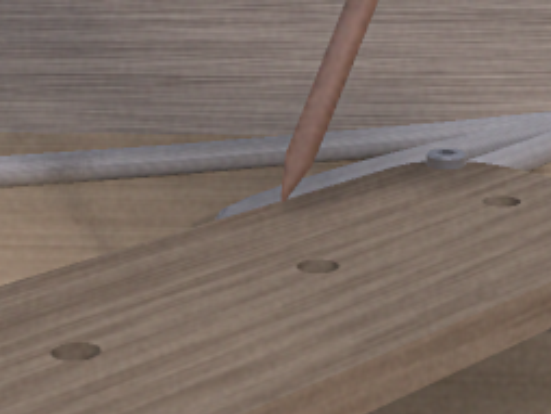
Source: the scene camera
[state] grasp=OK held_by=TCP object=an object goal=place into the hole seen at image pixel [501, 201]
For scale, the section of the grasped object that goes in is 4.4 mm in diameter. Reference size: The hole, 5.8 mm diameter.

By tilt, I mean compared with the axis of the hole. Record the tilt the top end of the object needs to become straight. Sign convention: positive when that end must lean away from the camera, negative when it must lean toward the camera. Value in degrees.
-10°
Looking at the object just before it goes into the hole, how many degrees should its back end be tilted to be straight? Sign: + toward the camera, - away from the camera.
+10°
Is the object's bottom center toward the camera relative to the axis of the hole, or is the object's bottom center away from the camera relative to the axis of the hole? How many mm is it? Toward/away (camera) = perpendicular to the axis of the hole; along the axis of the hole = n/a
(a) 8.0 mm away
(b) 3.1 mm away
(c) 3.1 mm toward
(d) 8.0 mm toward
d
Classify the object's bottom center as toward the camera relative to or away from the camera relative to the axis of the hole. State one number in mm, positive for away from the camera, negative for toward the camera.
-8.0
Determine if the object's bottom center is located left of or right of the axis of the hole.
Left
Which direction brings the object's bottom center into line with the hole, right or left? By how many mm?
33.0 mm right
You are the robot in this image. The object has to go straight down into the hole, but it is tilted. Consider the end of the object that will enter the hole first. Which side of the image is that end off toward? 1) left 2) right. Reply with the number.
1
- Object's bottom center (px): (282, 201)
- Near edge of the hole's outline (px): (502, 206)
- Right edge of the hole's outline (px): (520, 201)
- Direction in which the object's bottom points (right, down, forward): [-0.38, 0.87, 0.32]
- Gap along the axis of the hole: 1.9 mm
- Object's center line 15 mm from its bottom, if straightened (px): (281, 98)
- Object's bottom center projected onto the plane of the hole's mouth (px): (282, 213)
